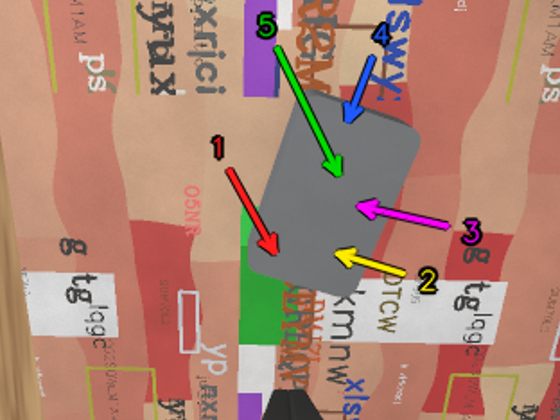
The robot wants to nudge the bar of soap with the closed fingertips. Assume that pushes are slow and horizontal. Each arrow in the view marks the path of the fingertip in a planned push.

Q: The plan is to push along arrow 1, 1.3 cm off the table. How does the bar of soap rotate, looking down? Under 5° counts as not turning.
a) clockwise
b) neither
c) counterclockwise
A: c
